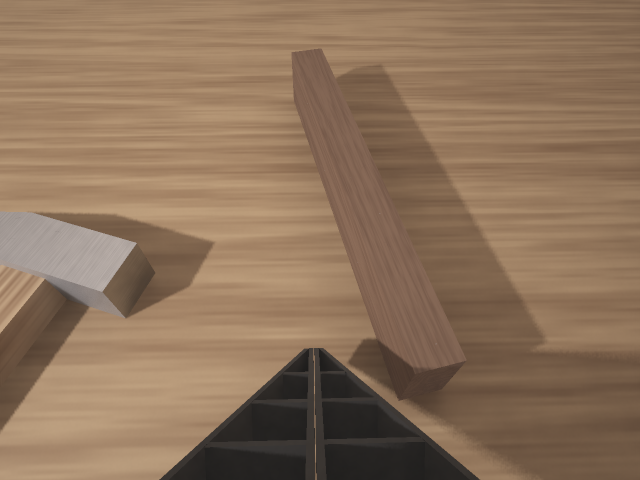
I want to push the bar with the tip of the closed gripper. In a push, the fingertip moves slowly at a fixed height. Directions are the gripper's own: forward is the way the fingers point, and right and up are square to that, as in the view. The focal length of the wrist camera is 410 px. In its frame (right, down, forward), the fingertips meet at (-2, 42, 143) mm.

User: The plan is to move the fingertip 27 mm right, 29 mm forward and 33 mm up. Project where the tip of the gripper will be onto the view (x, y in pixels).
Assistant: (377, 252)

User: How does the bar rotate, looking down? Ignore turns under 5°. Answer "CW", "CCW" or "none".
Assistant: CCW
